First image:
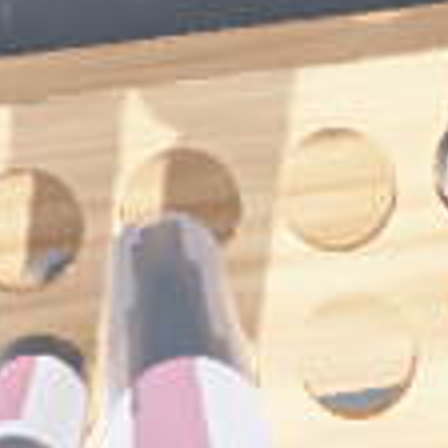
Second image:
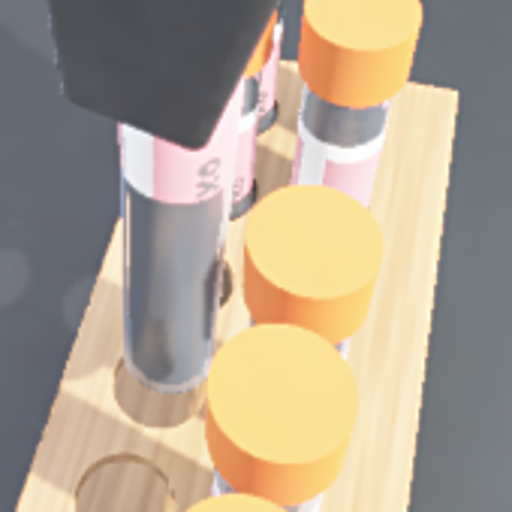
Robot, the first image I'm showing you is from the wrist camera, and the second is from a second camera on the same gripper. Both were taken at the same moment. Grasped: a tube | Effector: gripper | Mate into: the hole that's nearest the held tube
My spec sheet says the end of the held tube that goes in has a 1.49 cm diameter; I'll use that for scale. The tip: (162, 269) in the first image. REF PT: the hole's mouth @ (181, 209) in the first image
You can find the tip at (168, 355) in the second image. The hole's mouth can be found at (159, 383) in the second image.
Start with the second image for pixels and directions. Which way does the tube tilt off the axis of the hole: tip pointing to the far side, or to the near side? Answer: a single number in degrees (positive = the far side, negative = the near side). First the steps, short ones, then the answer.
Tip at (168, 355)
50 mm back along its center line: (177, 159)
If it were straight, that would be at (163, 174)
The difference has a component of 15.1 px to the far side
At about 6.18 px/mm, that's 15.1 / 6.18 = 2.4 mm
Its tail end leans asin(2.4 / 50) = 3° that way, so its tip points to the near side
So: -3
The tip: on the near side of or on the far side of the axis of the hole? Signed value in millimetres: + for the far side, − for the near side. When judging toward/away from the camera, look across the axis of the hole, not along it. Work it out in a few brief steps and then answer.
The second image: tip at (168, 355), hole at (159, 383)
The first image: tip at (162, 269), hole at (181, 209)
Let g be the gap along the axis, d the offset away from the second image's camera, and s the offset to the right in the second image
s ≈ 1.7 mm
In the second image it looks 4.5 mm out along the axis: 0.43 g + 0.9 d - 0.01 s = 4.5
In the first image it looks -2.3 mm across the axis (right is positive): 0.92 d + 0.39 s = -2.3
Solving: g = 17.2 mm, d = -3.2 mm
So: -3.2
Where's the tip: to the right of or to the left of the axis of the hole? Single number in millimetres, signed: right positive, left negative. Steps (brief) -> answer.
Tip at (168, 355), hole at (159, 383)
Gap along the axis ≈ 17.4 mm
Pushed straight in, it lands at (169, 400)
Its miss has a component of 9.6 px right
Scale that way ≈ 5.6 px/mm
Offset = 9.6 / 5.6 = 1.7 mm
So: 1.7
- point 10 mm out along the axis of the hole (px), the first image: (181, 229)
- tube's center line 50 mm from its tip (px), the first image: (188, 442)
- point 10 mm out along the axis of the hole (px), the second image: (158, 357)
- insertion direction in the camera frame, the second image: [0.11, 0.65, 0.75]
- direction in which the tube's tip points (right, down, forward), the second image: [0.07, 0.69, 0.72]
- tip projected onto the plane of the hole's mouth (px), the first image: (164, 231)
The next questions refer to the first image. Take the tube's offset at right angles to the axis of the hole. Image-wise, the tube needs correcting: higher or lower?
Higher
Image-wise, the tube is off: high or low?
Low
